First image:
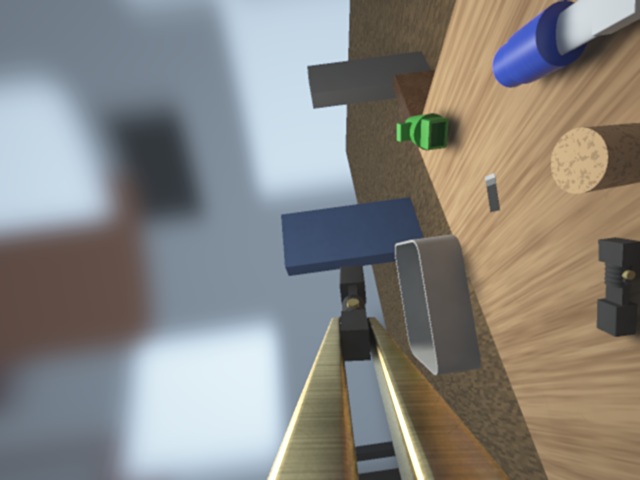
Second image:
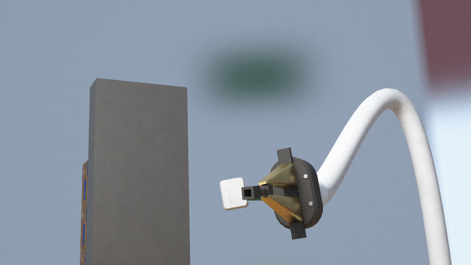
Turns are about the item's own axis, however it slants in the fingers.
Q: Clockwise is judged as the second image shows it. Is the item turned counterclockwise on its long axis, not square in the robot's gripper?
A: No
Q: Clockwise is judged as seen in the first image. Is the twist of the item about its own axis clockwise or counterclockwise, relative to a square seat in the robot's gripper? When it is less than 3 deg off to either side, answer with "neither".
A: Counterclockwise
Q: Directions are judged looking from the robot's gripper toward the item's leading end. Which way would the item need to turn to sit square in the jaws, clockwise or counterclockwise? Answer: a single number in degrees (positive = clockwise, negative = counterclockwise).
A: 6
